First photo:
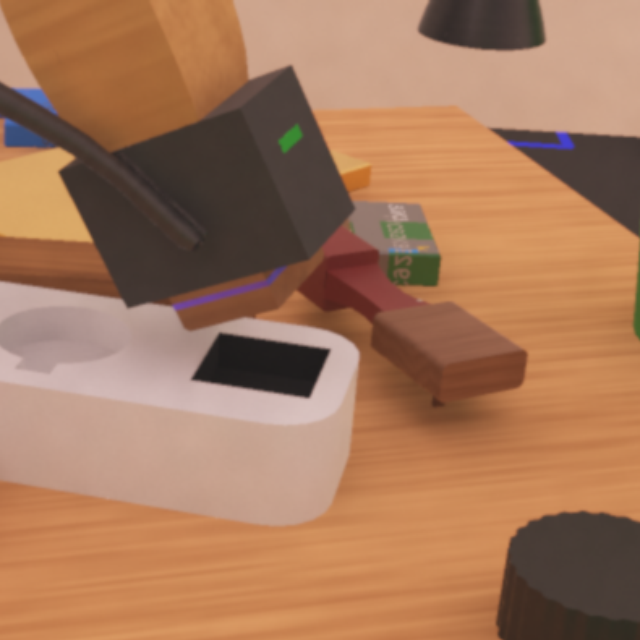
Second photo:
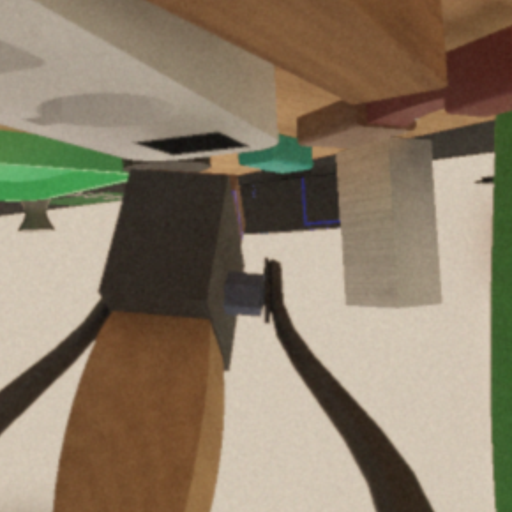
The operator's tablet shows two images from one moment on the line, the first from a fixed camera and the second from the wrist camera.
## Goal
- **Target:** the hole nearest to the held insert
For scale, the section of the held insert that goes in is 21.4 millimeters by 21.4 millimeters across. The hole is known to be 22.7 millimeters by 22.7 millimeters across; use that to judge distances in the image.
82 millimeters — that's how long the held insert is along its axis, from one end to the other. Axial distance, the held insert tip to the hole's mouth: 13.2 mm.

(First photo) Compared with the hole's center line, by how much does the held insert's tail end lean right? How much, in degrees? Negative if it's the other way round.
-28
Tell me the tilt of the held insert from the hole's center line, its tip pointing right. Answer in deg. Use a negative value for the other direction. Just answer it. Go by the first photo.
+28
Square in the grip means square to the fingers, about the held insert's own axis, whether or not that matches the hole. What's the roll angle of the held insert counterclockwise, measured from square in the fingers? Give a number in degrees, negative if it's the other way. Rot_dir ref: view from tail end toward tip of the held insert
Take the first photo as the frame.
+5
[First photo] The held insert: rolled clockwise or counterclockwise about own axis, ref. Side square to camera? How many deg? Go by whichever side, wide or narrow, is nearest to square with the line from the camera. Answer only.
Clockwise, 35 deg
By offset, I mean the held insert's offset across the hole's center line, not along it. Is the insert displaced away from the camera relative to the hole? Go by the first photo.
Yes
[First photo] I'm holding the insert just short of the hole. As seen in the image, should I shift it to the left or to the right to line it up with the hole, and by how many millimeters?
To the right, 2.0 mm
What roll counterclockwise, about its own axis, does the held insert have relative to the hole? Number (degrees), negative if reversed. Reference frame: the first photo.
-14
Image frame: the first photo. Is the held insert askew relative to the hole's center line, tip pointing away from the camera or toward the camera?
Toward
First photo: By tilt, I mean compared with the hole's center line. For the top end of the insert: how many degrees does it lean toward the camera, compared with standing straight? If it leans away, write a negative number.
-5°
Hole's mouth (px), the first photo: [262, 364]
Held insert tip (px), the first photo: [257, 295]
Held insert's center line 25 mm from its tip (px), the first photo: [200, 176]
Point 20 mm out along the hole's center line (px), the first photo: [269, 266]
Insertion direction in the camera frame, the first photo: [-0.06, 0.89, 0.45]
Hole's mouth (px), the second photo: [193, 144]
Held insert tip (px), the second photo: [198, 195]
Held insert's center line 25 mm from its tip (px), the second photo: [180, 287]
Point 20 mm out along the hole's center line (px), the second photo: [197, 224]
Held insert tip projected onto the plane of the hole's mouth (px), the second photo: [196, 142]
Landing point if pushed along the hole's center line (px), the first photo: [252, 358]
